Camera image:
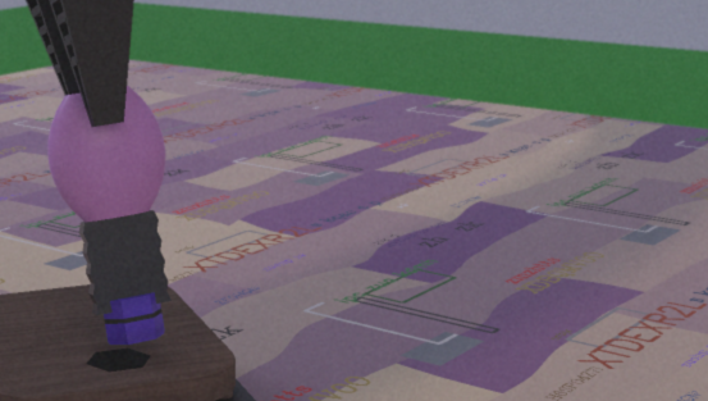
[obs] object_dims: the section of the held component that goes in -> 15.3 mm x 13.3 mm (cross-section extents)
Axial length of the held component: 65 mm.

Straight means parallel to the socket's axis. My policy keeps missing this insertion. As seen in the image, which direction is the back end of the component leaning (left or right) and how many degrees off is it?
Left, 7 degrees

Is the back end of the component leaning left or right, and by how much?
Left, 7°

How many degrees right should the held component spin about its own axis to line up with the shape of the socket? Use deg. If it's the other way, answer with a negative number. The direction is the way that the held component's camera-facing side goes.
1

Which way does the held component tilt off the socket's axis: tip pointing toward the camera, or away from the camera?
Toward

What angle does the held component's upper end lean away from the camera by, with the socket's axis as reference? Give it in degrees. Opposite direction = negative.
12
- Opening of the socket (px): (118, 359)
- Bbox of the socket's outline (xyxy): [87, 348, 150, 371]
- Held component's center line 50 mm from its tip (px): (106, 149)
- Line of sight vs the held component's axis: 82 deg
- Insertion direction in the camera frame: [0.02, 0.98, 0.19]
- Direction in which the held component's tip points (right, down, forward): [0.16, 0.99, 0.00]
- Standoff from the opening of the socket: 5 mm
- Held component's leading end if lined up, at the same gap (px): (118, 340)
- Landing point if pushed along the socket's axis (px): (137, 357)
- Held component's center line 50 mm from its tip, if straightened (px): (131, 151)
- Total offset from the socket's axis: 5 mm
